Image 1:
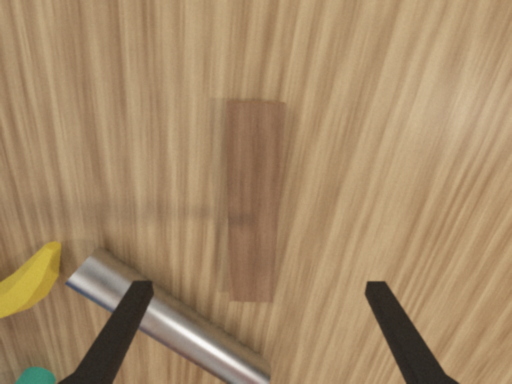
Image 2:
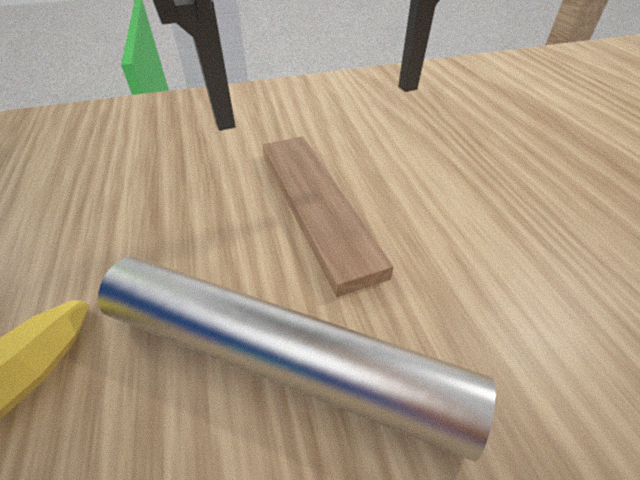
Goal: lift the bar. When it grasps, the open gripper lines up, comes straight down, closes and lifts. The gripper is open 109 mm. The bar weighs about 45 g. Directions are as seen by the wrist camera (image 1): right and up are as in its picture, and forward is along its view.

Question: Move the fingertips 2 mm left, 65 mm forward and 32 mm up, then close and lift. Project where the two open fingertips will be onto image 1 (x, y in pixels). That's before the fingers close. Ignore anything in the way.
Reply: (182, 214) and (329, 214)

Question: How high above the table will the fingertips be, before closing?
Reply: 9 mm

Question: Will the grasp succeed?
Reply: Yes

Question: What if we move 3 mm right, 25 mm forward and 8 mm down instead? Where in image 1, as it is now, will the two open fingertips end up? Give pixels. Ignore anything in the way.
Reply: (173, 286) and (354, 287)

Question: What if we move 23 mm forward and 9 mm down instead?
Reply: (167, 289) and (350, 289)
